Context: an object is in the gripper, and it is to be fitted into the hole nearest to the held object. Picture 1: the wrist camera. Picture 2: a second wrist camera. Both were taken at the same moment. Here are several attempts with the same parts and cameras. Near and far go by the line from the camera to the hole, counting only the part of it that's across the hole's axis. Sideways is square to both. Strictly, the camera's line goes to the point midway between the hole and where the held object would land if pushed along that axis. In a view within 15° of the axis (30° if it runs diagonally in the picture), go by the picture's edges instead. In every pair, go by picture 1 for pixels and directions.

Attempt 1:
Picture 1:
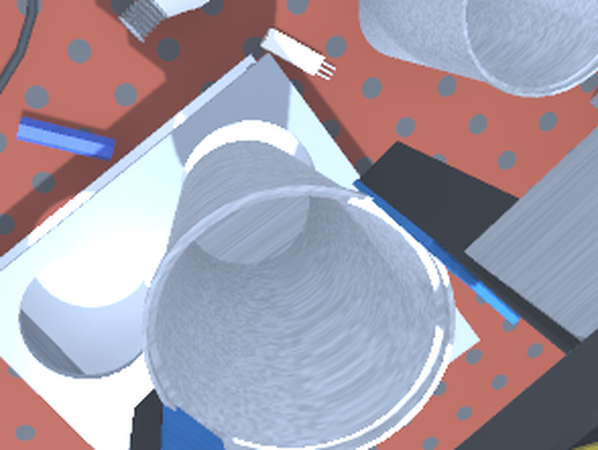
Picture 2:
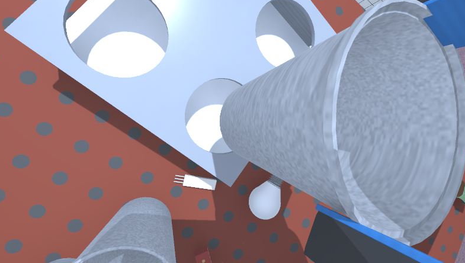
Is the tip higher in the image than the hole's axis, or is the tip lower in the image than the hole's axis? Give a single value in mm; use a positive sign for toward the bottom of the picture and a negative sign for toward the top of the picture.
-3.5
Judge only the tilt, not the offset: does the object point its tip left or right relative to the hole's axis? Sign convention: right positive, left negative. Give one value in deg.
5
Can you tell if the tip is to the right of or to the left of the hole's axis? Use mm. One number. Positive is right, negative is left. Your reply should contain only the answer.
-8.8
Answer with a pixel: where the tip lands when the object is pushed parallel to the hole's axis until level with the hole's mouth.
[227, 182]

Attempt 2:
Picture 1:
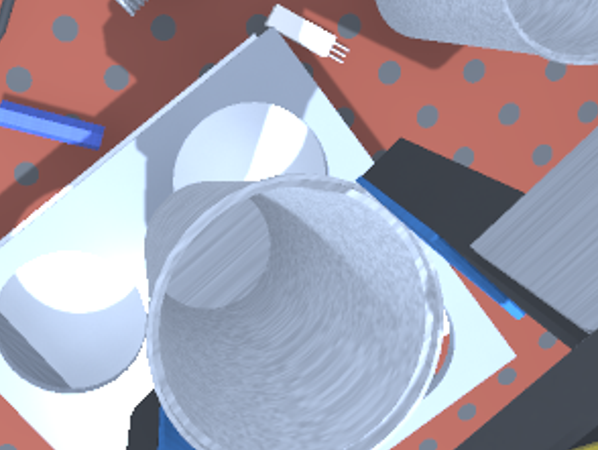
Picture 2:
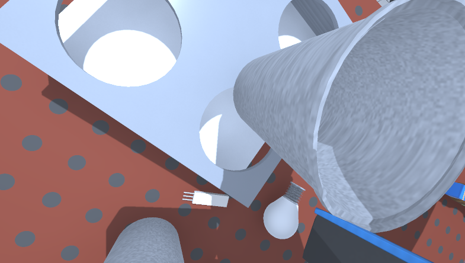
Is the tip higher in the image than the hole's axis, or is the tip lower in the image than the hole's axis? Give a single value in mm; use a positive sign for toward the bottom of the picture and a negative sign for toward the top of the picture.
19.9
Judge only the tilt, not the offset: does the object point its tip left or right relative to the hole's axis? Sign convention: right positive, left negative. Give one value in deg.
-6
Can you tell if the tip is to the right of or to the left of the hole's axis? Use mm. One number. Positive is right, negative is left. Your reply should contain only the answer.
-16.2
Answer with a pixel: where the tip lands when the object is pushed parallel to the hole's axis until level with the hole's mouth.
[205, 236]

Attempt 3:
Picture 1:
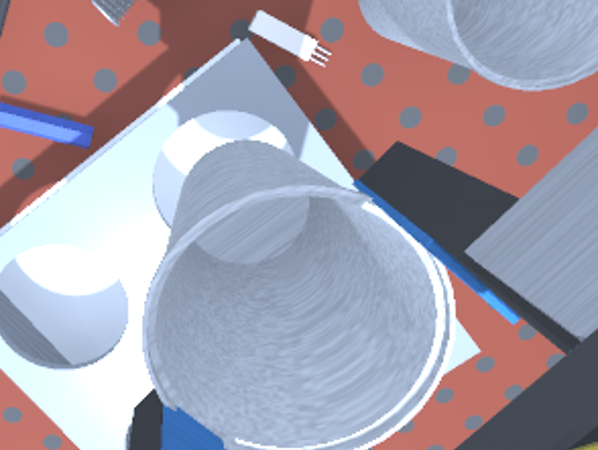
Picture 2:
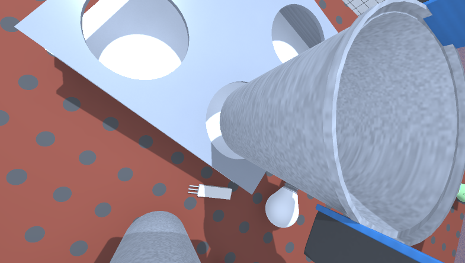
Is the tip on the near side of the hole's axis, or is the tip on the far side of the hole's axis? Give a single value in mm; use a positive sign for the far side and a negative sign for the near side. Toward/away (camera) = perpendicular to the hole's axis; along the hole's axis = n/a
2.1
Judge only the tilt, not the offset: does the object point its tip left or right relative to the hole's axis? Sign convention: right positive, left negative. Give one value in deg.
0
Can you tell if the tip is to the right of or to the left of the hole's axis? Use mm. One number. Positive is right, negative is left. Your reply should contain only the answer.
3.9
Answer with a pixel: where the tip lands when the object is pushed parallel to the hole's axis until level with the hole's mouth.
[237, 185]
